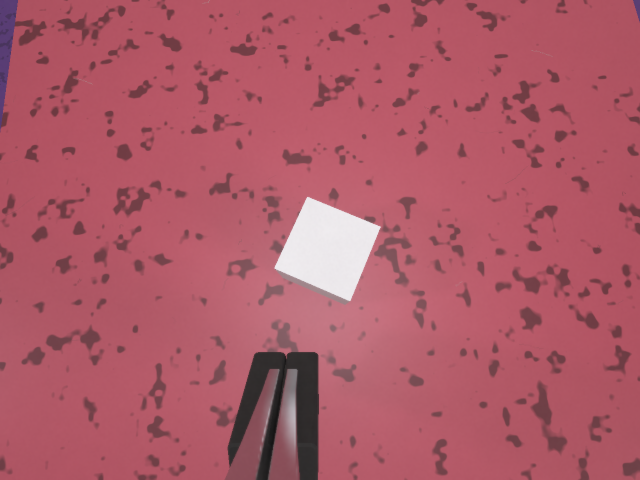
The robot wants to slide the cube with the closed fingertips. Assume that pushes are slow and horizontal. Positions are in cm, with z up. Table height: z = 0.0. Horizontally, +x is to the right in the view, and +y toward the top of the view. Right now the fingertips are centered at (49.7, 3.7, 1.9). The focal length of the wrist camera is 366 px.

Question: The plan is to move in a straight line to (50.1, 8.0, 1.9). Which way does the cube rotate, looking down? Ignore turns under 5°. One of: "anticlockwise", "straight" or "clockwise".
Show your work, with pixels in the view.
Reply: The push goes from (287, 380) to (302, 234).
In the view, it goes mostly up.
The center of mass is at (327, 254).
The push's line passes left of the center of mass.
Pushing up, left of the center of mass, turns it clockwise.
Answer: clockwise

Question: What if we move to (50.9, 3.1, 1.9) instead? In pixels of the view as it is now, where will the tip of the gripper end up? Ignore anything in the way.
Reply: (330, 401)

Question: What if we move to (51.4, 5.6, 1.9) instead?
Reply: (346, 313)

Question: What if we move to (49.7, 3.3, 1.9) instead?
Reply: (287, 393)
